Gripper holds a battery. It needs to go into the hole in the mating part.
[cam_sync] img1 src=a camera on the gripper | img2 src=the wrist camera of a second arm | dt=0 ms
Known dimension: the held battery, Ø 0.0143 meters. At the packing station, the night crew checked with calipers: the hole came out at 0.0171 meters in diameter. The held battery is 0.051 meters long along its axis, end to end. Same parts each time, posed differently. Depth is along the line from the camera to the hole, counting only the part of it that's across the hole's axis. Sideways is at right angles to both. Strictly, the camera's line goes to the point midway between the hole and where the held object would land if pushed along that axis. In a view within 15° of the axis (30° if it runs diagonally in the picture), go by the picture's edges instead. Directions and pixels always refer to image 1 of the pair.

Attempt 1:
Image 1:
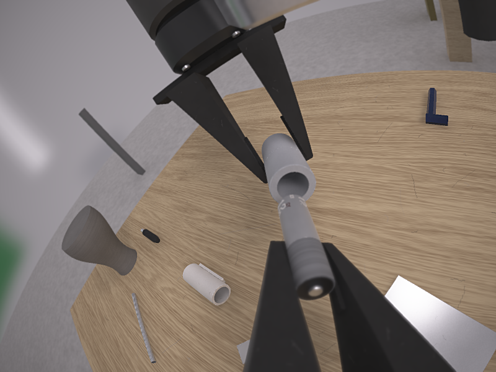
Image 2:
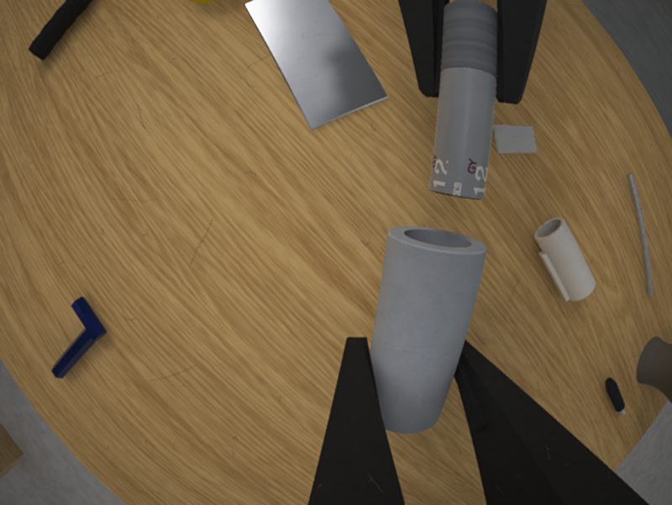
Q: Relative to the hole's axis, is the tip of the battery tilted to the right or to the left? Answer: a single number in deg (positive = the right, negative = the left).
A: 0
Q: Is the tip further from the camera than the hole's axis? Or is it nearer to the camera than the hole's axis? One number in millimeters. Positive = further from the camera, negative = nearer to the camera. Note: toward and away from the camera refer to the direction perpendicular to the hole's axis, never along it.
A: 4.0
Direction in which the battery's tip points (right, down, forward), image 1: [-0.02, -0.48, 0.87]
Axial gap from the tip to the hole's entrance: 10.7 mm

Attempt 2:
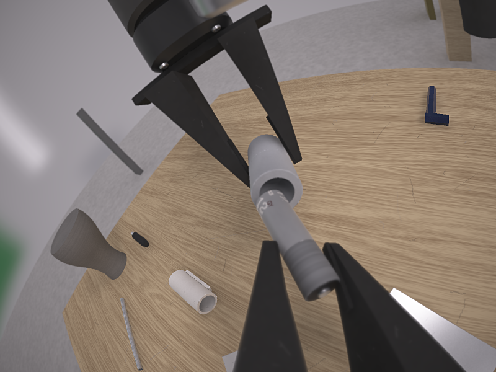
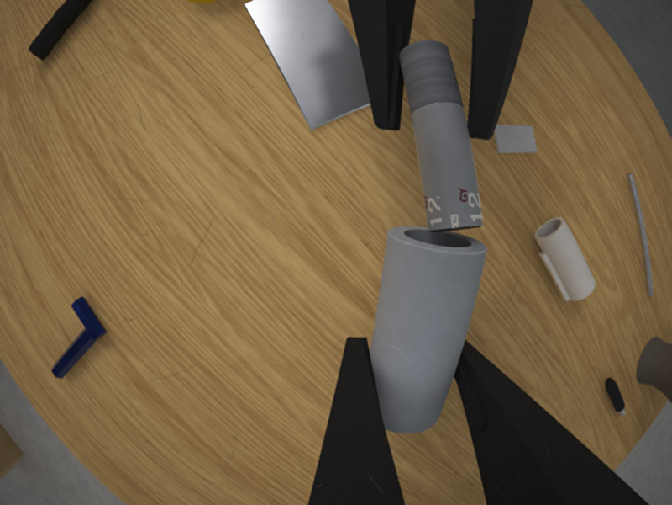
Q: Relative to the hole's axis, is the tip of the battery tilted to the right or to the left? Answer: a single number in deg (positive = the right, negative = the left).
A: -15
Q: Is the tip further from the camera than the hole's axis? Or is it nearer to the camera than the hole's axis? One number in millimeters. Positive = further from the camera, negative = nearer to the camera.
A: 2.0
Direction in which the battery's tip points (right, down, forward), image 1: [-0.32, -0.59, 0.74]
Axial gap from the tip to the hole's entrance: 2.3 mm
